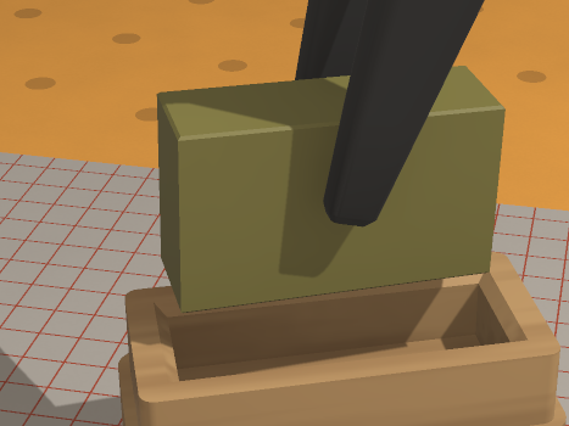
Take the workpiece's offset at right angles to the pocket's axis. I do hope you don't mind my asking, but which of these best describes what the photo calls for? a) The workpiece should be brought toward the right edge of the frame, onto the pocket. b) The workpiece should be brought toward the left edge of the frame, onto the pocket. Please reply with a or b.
a

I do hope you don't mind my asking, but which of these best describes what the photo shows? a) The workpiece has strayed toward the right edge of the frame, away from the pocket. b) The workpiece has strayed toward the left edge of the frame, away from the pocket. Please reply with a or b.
b

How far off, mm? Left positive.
2 mm

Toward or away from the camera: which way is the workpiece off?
Away from the camera

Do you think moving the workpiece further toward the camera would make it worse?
No

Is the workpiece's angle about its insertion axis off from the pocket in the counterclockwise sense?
Yes.

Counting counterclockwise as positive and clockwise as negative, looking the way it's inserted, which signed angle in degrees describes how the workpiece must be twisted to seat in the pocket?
-5.0°

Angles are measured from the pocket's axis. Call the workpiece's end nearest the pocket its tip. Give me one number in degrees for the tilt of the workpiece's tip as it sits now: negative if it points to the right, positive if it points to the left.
+1.7°

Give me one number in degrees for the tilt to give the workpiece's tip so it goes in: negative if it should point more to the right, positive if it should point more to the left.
-1.7°
